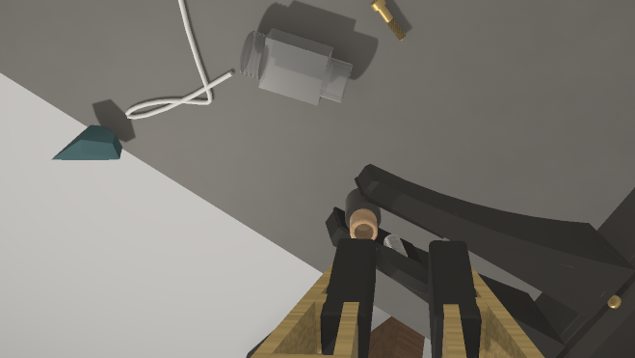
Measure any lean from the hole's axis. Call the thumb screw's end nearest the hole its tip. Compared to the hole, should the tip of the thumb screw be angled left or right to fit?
Right.
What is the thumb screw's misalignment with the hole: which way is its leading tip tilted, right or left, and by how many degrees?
Left, 7 degrees
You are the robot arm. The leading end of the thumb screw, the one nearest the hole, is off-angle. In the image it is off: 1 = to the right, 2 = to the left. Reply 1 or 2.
2
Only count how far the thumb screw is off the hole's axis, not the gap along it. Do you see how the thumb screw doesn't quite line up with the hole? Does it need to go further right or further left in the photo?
It needs to go further left.
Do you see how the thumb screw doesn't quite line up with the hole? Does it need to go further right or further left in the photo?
It needs to go further left.
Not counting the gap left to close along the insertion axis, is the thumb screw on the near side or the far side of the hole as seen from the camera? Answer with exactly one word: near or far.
near
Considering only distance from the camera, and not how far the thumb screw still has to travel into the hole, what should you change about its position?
Move it farther from the camera
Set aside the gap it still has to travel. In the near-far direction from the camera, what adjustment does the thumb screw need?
Move it farther from the camera.
